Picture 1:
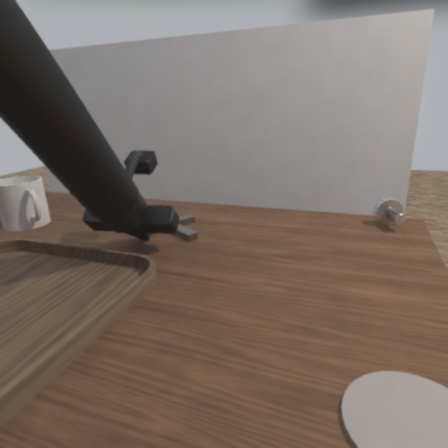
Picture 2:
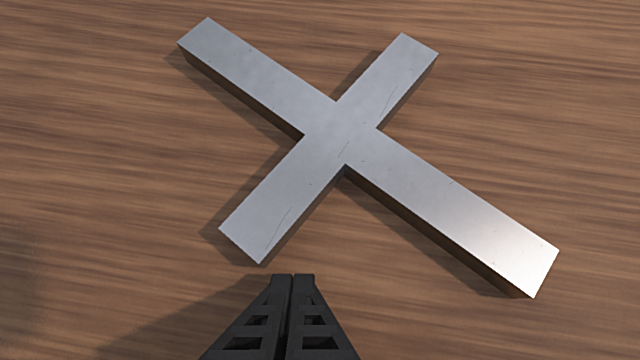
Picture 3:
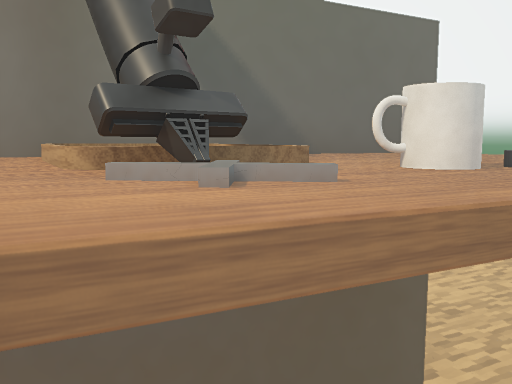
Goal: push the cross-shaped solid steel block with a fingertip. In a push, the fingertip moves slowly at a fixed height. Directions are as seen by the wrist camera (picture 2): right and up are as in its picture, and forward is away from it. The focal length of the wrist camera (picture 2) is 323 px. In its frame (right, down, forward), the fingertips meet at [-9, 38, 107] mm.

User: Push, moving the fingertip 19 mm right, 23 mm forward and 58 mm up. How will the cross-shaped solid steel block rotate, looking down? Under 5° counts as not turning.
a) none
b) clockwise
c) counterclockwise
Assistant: a
